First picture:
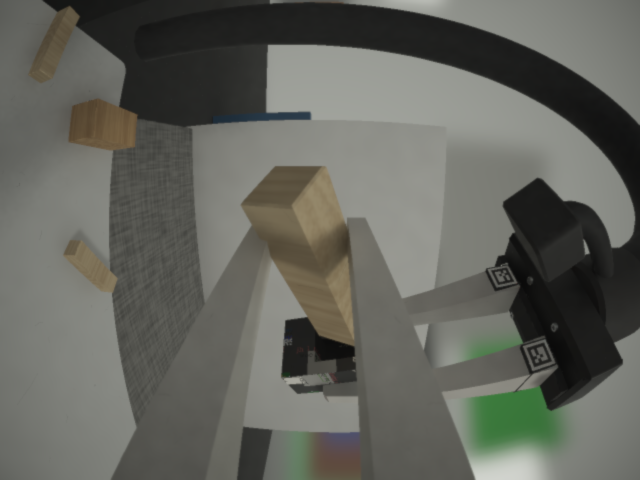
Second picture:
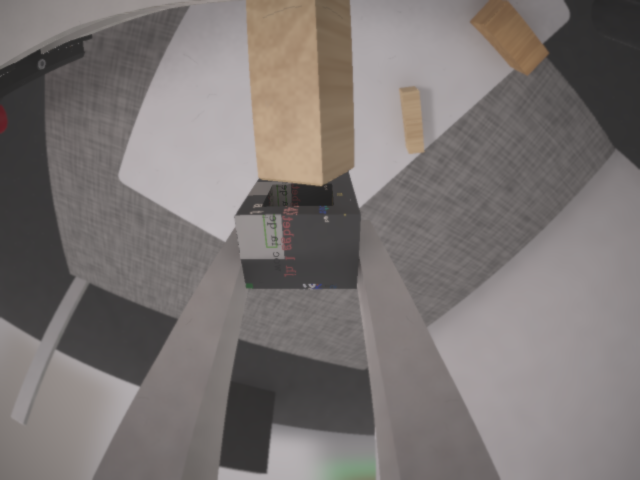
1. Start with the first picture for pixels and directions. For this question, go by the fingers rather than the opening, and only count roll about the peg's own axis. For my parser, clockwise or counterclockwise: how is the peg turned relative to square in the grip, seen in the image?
clockwise
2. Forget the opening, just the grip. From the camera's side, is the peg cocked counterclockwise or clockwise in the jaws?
clockwise
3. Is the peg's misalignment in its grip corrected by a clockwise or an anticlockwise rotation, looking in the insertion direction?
Anticlockwise
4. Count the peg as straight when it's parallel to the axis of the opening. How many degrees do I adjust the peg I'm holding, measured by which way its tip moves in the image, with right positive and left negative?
-1.9°
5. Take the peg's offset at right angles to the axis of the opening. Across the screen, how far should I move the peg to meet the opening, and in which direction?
8.5 mm to the left
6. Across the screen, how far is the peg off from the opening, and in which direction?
8.5 mm to the right
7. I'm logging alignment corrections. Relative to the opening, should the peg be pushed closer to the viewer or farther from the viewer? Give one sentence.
It should be pushed closer to the viewer.
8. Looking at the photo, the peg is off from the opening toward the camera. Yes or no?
No
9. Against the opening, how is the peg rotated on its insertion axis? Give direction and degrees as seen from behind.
Clockwise 28.0°
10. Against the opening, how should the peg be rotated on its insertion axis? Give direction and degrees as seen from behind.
Anticlockwise 28.0°
